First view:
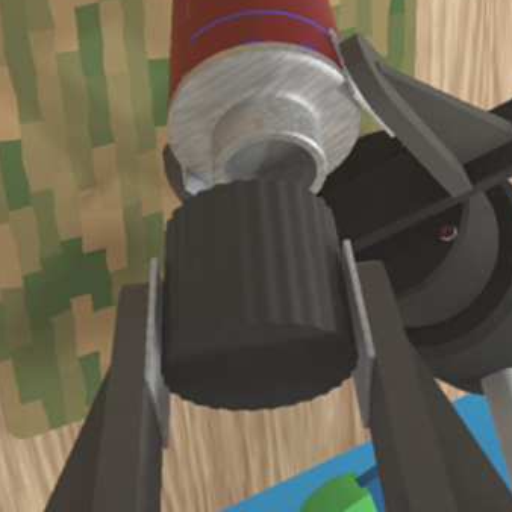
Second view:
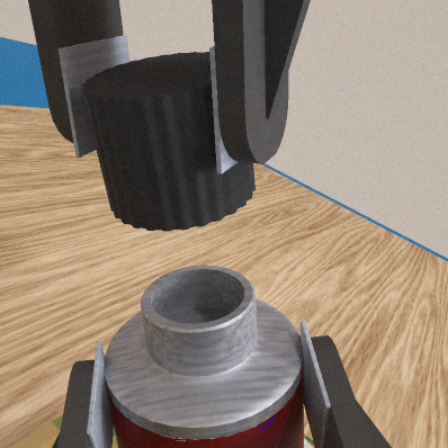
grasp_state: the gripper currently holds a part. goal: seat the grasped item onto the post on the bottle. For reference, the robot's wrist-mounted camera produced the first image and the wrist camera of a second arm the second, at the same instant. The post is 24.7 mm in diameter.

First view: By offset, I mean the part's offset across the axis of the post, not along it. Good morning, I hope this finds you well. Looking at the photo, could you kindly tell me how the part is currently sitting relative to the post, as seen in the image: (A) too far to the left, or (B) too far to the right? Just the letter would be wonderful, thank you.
A
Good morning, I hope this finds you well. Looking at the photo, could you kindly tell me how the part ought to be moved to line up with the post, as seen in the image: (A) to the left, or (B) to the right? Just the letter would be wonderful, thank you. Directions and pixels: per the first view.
B
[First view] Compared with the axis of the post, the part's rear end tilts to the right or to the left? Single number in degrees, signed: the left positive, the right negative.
0.6
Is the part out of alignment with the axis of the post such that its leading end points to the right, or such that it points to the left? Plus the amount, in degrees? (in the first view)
right, 0.6°
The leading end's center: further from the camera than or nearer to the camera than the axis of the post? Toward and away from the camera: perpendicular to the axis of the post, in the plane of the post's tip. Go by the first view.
nearer
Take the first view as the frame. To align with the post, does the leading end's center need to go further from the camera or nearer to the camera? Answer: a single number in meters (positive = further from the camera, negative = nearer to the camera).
0.0068
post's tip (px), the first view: (270, 174)
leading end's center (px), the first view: (250, 231)
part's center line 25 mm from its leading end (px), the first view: (259, 364)
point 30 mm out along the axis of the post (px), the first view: (284, 294)
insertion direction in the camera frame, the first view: [-0.08, -0.61, 0.79]
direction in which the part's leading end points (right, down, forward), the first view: [-0.08, -0.68, 0.73]
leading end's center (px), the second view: (182, 192)
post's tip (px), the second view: (197, 294)
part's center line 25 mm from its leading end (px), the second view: (163, 78)
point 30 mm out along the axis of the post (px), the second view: (184, 163)
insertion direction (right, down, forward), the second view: [0.08, 0.92, 0.39]
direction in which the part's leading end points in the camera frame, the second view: [0.13, 0.88, 0.46]
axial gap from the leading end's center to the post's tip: 0.0205 m
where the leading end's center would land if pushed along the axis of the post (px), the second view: (191, 273)
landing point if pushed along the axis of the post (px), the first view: (243, 154)
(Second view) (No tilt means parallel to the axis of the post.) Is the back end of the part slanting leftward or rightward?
It slants leftward.
